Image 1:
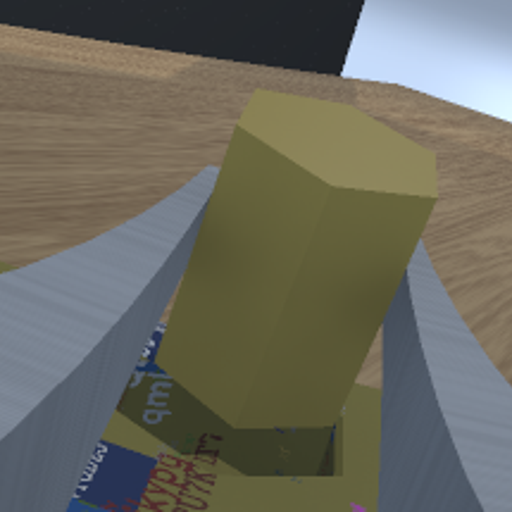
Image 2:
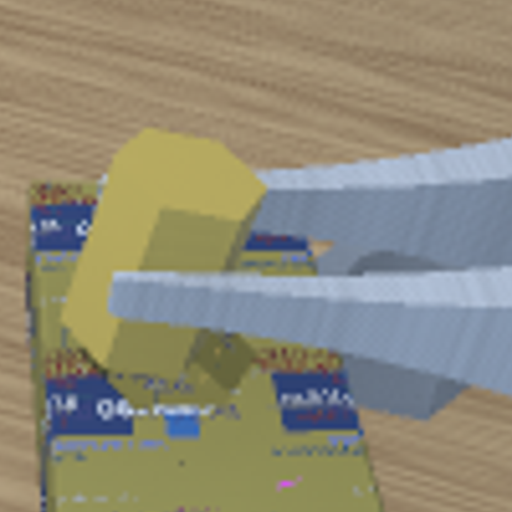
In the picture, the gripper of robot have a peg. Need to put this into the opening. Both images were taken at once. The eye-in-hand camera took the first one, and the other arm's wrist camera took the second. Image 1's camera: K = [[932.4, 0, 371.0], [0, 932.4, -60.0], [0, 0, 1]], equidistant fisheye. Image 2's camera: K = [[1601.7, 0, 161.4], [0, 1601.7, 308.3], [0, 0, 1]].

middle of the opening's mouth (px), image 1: [230, 412]
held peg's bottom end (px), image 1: [252, 366]
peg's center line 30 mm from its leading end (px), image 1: [322, 190]
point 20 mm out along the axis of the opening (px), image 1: [272, 282]
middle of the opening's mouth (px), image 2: [171, 350]
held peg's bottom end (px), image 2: [133, 330]
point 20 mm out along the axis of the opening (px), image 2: [180, 272]
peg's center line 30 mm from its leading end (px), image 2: [179, 205]
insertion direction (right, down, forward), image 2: [-0.08, 0.75, 0.66]
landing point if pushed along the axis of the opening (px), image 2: [131, 347]
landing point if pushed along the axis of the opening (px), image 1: [243, 392]

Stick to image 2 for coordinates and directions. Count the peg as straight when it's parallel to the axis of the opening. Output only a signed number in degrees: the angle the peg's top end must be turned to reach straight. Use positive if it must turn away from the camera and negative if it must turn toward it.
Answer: -5.0

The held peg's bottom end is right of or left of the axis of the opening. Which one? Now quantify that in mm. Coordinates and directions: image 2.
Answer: left, 8 mm

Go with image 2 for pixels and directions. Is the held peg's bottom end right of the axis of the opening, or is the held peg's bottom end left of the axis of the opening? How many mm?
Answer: left, 8 mm

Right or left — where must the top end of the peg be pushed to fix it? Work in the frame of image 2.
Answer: It must be pushed to the left.
